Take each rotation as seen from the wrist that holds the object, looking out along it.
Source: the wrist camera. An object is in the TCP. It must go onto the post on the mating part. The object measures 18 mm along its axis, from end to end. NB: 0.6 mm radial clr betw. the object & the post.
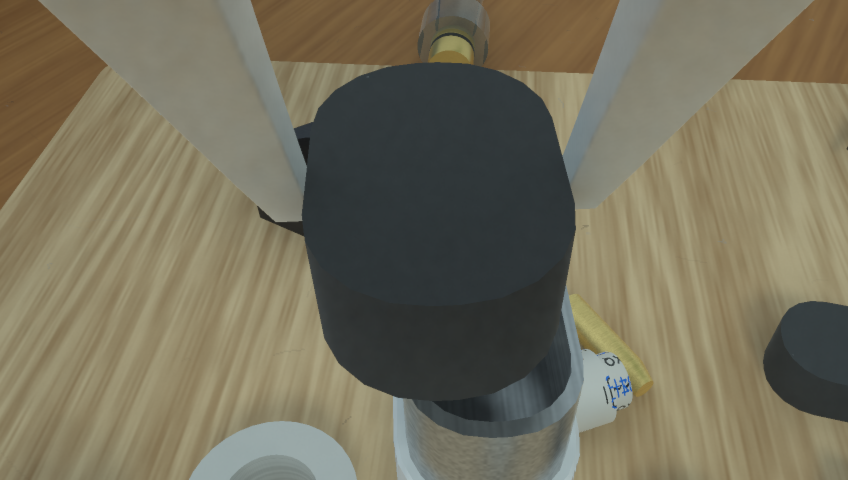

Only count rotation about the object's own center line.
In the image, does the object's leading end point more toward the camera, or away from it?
Away
